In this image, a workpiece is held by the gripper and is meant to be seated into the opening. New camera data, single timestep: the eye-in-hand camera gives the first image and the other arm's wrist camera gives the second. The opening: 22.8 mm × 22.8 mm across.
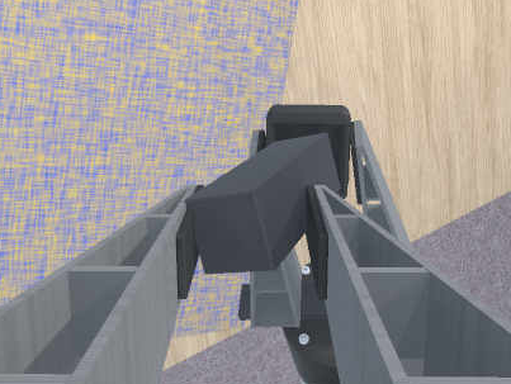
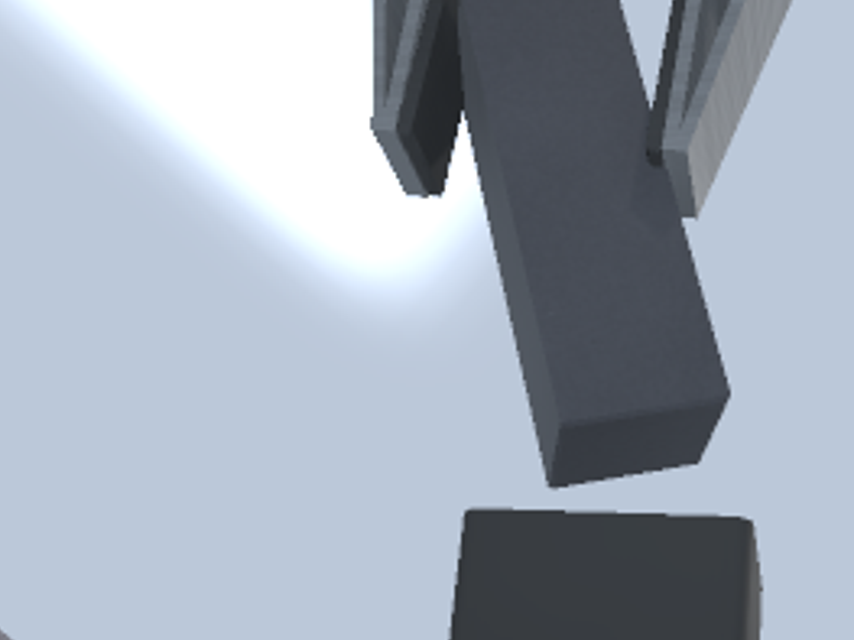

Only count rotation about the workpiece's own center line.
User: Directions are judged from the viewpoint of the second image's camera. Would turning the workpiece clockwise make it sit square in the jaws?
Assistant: No
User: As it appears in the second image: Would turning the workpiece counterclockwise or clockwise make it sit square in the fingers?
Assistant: Counterclockwise
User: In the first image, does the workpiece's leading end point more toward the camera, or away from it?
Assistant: Away
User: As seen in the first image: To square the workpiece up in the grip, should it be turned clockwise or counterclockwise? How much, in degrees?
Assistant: 15° clockwise
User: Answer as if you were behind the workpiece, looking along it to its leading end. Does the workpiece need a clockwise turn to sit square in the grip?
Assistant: Yes
